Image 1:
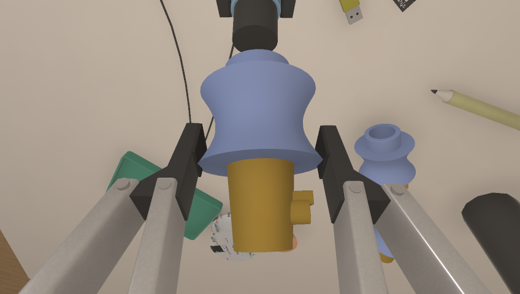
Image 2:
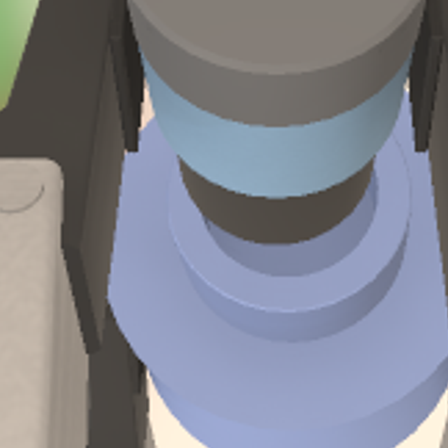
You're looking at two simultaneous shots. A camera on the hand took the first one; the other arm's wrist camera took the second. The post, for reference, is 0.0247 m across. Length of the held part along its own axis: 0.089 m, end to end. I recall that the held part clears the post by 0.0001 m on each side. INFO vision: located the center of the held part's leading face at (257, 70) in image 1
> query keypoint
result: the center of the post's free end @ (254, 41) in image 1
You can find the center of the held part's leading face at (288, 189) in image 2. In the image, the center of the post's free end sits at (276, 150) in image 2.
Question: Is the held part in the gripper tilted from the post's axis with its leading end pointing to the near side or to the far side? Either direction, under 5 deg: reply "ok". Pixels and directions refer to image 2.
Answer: ok
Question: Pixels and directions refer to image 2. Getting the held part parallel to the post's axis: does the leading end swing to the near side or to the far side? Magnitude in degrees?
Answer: near side, 1 deg
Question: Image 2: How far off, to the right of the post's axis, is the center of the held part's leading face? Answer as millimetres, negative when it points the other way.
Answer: 1.6
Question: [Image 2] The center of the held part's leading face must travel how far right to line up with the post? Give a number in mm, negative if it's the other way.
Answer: -1.6
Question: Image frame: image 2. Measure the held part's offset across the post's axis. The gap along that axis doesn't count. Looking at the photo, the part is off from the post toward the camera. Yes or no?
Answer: No
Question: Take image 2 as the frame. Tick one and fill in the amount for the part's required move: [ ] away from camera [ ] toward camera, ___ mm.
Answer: Toward camera, 1.4 mm
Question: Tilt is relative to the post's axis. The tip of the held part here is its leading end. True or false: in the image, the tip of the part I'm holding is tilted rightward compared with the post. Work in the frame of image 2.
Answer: False
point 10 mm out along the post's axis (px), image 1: (254, 57)
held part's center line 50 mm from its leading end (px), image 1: (260, 161)
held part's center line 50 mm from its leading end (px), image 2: (300, 298)
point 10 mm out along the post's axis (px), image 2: (276, 180)
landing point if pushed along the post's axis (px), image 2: (289, 140)
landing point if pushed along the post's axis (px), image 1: (257, 43)
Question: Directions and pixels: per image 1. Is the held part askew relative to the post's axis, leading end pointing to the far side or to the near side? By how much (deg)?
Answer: far side, 1 deg
